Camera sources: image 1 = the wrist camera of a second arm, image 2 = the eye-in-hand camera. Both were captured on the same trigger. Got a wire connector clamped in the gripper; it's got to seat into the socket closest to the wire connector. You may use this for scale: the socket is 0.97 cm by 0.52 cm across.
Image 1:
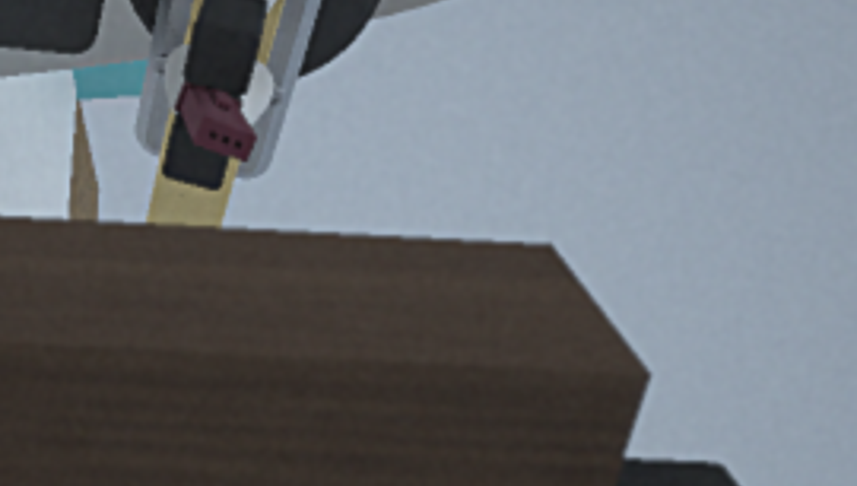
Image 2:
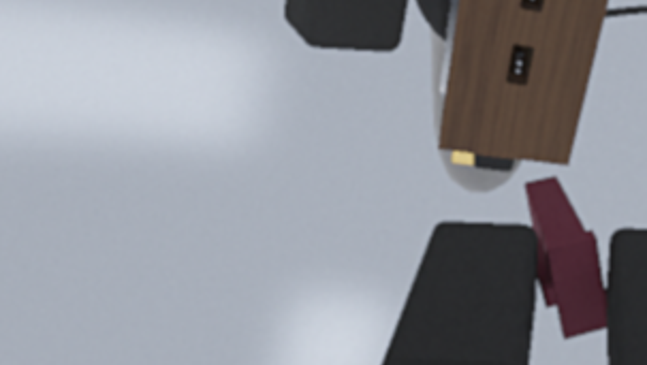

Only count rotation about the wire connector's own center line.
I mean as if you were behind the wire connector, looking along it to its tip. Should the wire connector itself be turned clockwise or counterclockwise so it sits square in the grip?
clockwise

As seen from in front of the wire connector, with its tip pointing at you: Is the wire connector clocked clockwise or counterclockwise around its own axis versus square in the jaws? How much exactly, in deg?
10.9° clockwise

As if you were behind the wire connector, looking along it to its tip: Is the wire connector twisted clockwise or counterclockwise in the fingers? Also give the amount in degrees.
10.9° counterclockwise

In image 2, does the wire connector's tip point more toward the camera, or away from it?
away

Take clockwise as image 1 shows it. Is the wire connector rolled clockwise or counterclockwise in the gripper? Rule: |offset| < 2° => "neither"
clockwise
